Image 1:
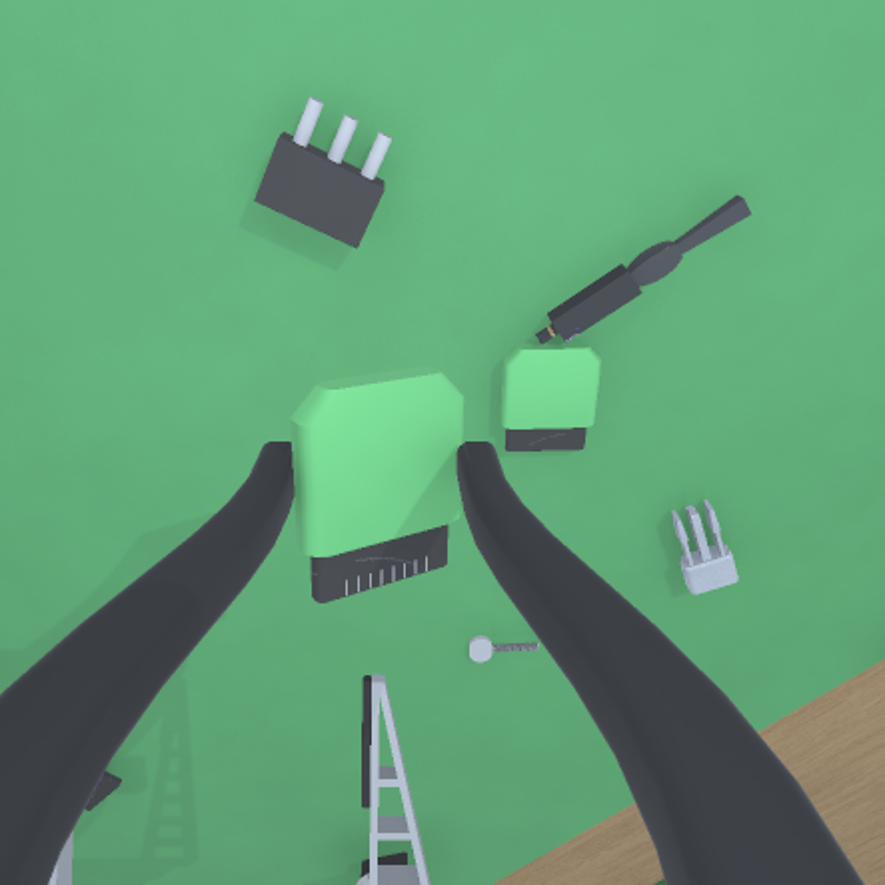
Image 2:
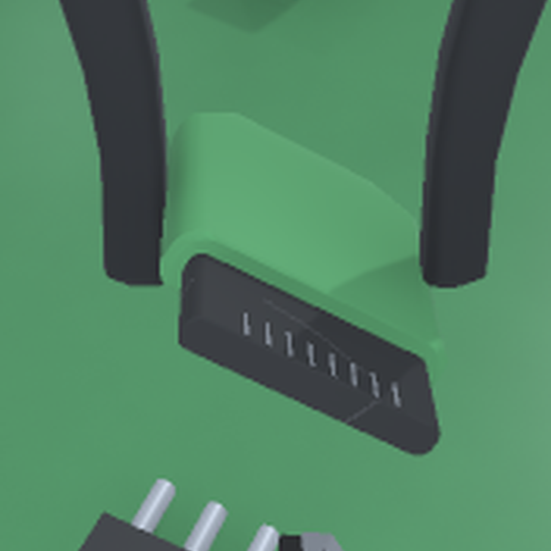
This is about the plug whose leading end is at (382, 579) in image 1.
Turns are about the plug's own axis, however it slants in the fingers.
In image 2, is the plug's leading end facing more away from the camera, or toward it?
toward
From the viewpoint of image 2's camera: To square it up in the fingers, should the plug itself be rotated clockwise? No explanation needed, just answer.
no
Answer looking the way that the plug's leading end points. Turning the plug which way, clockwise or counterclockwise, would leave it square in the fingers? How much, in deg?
30° clockwise
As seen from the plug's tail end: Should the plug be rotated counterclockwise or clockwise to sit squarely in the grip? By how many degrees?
30° clockwise
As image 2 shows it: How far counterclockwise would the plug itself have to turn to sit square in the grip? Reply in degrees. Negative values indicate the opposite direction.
30
